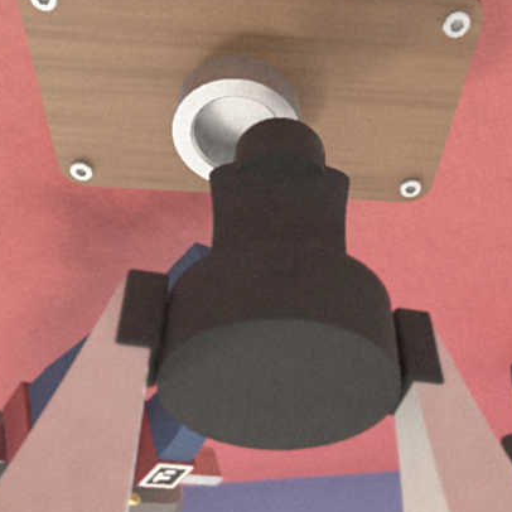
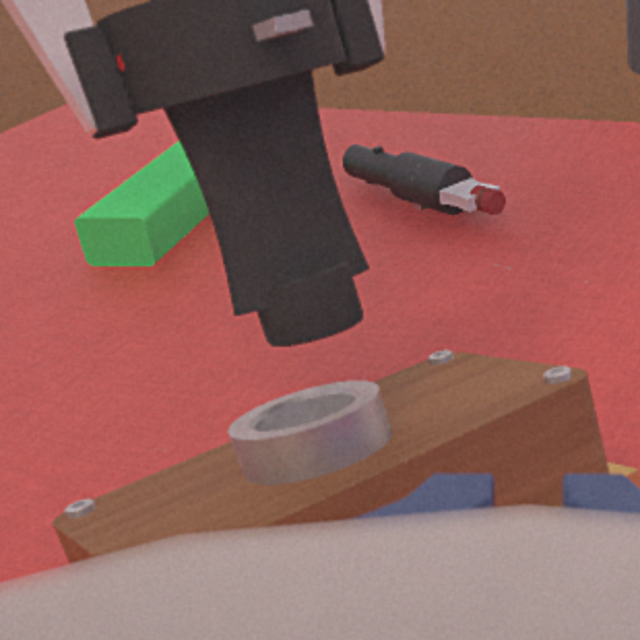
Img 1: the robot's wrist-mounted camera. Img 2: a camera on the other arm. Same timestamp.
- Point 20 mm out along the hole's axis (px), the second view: (267, 298)
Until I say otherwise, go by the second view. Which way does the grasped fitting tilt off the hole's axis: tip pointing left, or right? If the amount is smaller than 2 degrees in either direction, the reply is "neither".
neither
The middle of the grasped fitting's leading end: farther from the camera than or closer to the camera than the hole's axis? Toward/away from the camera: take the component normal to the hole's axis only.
Farther
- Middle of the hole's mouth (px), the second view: (303, 408)
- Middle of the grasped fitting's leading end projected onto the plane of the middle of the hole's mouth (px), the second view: (334, 388)
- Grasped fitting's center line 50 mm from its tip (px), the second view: (223, 36)
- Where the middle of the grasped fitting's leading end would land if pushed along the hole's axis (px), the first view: (279, 120)
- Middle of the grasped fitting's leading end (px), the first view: (279, 154)
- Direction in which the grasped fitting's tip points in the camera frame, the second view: [0.23, 0.89, 0.39]
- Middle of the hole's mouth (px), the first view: (237, 137)
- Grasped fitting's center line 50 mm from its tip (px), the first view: (278, 360)
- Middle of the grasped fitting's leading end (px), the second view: (316, 330)
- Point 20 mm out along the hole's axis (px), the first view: (233, 201)
